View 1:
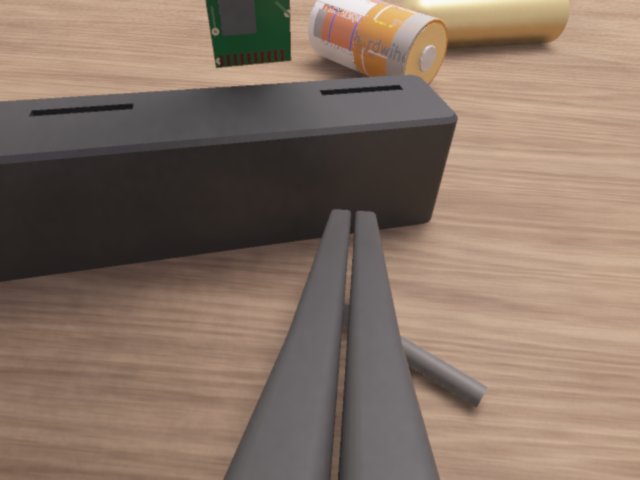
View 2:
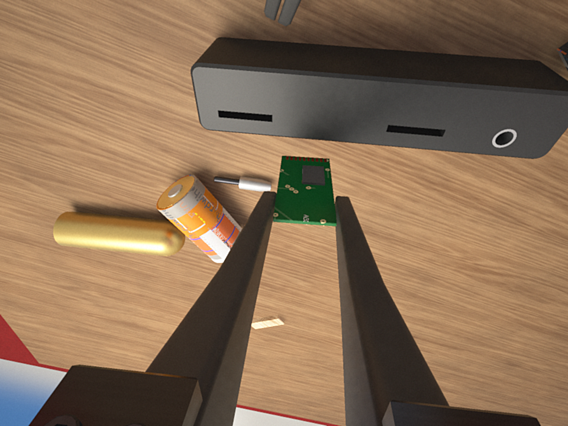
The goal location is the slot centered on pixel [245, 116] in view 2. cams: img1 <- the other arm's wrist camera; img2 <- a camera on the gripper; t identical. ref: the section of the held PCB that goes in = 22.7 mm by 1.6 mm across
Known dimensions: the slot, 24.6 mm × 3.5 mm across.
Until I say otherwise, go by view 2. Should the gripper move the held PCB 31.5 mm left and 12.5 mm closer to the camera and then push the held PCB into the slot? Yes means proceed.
No. Tilt the held PCB's tail end 6.8 deg farther from the camera, pivoting on its tip. Then make that move, and guide it straight in.
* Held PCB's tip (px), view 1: (253, 63)
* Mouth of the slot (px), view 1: (361, 89)
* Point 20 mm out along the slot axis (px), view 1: (369, 15)
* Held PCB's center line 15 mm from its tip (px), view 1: (249, 12)
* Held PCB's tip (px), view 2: (305, 158)
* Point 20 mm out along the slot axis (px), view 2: (235, 140)
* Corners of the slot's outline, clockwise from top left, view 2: (217, 110), (272, 114), (272, 122), (218, 117)
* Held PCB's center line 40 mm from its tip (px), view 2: (304, 209)
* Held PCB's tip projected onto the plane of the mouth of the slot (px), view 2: (305, 155)
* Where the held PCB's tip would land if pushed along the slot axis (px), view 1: (254, 71)
